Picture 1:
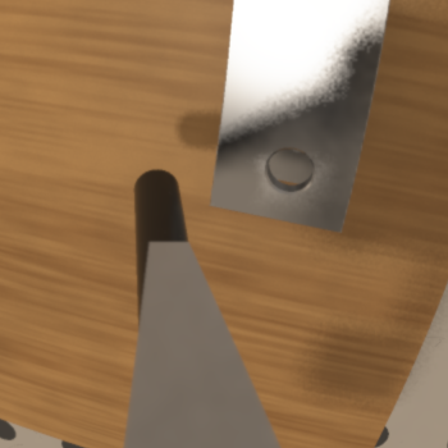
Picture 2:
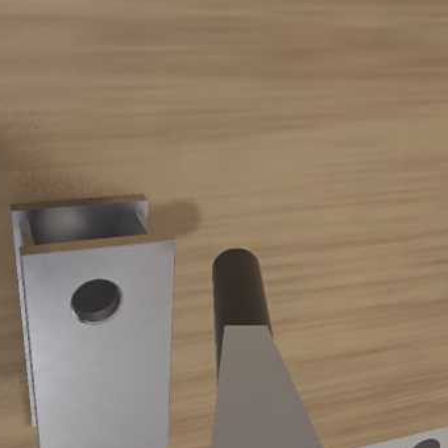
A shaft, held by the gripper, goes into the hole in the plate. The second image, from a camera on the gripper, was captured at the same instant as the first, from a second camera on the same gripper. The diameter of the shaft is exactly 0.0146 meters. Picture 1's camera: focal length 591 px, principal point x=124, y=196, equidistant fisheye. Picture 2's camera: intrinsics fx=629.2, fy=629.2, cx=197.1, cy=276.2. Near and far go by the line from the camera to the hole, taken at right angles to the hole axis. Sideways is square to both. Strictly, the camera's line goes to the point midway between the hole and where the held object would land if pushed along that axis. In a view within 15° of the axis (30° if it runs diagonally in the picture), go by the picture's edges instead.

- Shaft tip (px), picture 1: x=156, y=189
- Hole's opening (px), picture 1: x=289, y=171
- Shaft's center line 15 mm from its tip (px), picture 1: x=159, y=213
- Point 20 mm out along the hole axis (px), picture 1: x=284, y=198
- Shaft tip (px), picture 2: x=236, y=269
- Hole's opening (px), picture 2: x=97, y=302
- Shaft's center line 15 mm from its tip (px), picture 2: x=238, y=294
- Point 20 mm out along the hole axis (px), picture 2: x=111, y=339
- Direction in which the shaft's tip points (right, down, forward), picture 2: [0.00, -0.48, 0.88]
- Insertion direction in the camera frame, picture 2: [-0.33, -0.47, 0.82]
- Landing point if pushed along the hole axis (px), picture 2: x=224, y=256
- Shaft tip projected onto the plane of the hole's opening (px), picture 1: x=164, y=178
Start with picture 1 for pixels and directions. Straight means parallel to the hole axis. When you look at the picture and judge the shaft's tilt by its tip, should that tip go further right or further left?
The tip should go further right.
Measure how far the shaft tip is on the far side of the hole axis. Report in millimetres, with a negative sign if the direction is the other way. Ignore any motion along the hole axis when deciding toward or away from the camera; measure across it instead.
20.7
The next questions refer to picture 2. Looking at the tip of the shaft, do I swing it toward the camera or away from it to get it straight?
Toward
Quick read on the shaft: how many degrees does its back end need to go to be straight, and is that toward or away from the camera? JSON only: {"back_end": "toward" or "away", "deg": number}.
{"back_end": "away", "deg": 9.7}
